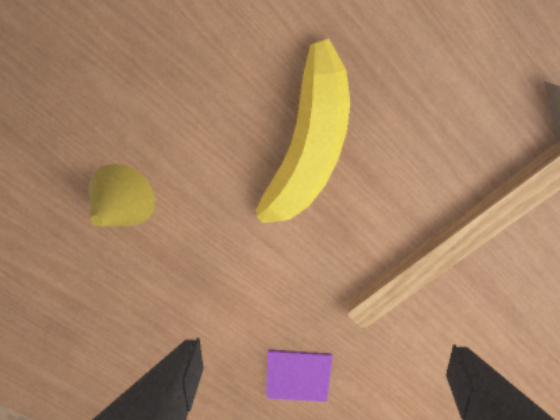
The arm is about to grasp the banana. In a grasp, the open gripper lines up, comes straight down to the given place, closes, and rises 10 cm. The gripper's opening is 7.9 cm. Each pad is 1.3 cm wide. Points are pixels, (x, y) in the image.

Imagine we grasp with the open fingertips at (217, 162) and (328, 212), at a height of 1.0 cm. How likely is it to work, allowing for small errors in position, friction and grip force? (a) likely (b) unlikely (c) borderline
c
